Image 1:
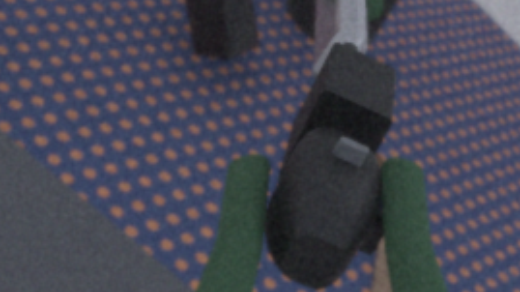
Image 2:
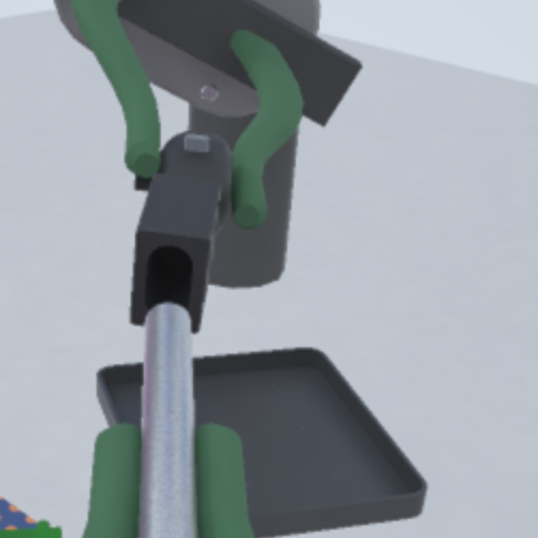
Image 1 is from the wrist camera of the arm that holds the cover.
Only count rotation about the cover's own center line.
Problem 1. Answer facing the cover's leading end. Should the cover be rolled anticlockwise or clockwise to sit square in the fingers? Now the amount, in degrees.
23° clockwise

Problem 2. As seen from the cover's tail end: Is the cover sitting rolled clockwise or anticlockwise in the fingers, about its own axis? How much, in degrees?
23° clockwise

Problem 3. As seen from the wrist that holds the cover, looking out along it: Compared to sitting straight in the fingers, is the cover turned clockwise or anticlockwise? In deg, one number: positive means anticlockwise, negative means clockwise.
-23

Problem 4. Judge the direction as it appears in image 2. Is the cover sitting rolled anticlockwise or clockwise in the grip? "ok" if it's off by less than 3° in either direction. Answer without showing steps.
Anticlockwise
